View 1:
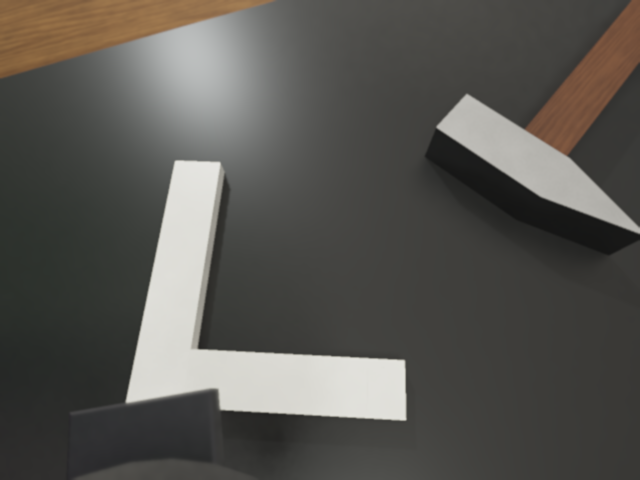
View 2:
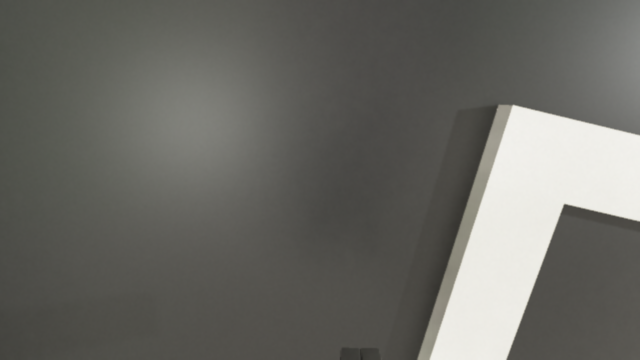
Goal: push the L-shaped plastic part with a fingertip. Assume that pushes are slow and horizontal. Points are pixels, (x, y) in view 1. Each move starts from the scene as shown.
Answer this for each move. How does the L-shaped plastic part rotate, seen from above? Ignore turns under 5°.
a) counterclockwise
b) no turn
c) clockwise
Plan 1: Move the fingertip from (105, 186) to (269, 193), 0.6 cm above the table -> c
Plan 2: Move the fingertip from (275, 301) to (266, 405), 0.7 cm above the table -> c
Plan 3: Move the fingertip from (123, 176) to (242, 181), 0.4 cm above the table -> c
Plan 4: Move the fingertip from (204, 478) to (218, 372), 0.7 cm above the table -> b
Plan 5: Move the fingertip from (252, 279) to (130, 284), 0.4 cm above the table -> a
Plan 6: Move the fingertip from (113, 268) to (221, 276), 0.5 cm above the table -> c
